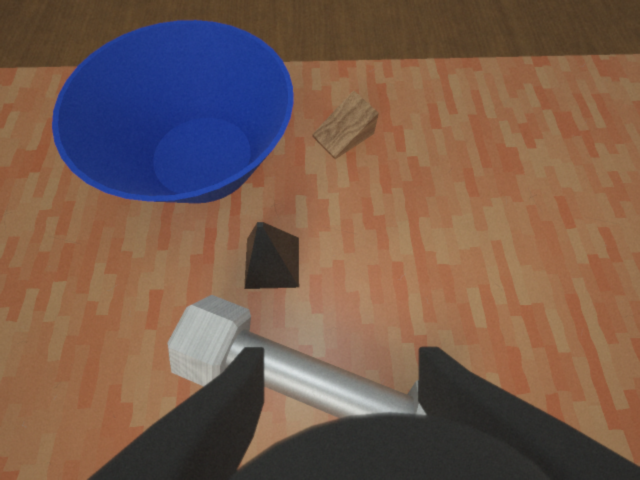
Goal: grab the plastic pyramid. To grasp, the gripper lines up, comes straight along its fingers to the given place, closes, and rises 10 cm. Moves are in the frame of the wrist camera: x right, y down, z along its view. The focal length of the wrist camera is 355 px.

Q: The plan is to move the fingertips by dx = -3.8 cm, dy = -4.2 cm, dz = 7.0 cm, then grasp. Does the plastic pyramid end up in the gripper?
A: Yes.

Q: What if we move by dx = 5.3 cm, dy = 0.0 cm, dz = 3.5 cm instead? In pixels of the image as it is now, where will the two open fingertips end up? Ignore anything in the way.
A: [386, 347] and [508, 347]

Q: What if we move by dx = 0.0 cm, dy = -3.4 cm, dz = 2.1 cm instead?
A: [271, 280] and [405, 280]

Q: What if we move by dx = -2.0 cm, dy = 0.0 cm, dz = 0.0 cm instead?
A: [213, 375] and [367, 375]

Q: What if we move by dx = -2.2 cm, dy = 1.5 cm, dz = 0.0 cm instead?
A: [206, 414] and [360, 414]

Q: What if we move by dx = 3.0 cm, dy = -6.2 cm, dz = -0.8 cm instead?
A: [343, 212] and [506, 213]

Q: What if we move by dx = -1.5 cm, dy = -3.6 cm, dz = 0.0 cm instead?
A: [224, 281] and [378, 281]

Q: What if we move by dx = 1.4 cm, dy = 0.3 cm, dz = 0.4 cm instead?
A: [301, 379] and [451, 379]
